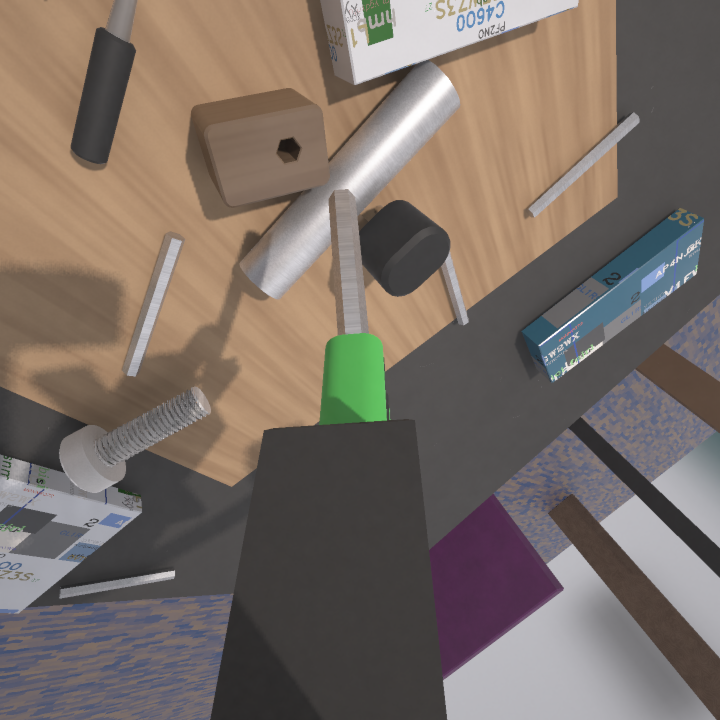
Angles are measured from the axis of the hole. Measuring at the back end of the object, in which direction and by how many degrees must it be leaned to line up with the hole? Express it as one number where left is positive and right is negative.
-17°

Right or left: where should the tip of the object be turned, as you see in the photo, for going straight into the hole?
left

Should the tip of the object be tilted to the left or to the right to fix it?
The tip should be tilted to the left.

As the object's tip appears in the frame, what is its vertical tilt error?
Tip tilted up

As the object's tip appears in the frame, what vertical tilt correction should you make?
Tip tilted down

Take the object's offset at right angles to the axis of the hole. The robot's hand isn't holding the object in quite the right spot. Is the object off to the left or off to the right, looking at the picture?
It's off to the right.

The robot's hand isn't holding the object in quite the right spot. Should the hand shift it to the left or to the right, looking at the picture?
It should shift it to the left.

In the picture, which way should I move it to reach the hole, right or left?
left
